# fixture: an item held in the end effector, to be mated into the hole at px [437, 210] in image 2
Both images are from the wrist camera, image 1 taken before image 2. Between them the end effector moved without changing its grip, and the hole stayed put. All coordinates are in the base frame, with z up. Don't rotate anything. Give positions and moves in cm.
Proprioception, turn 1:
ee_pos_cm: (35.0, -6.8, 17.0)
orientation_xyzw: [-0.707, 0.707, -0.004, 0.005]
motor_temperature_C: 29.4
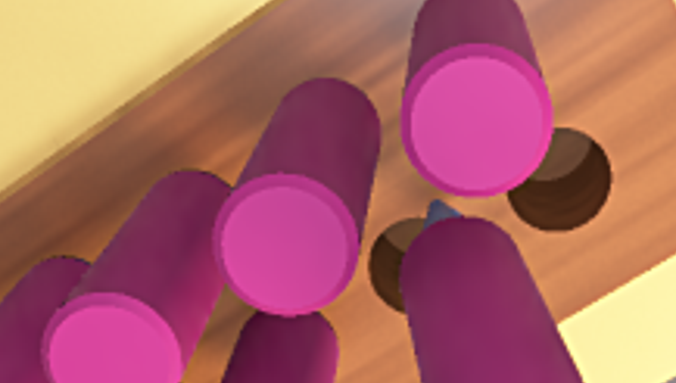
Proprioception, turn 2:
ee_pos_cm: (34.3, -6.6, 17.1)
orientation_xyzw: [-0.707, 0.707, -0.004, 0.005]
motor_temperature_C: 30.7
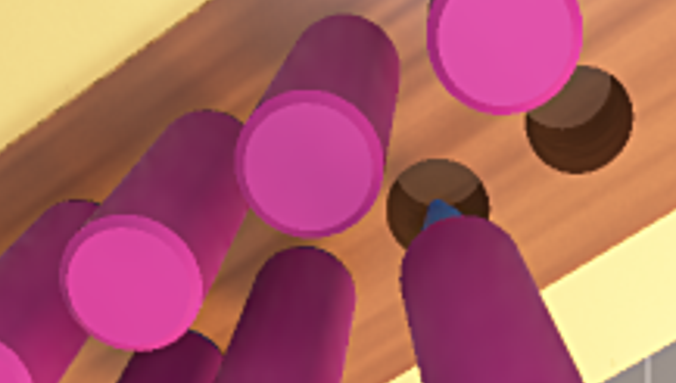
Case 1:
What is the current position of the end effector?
(34.3, -6.6, 17.1)
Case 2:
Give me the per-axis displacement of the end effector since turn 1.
(-0.7, 0.2, 0.1)
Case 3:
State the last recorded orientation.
[-0.707, 0.707, -0.004, 0.005]
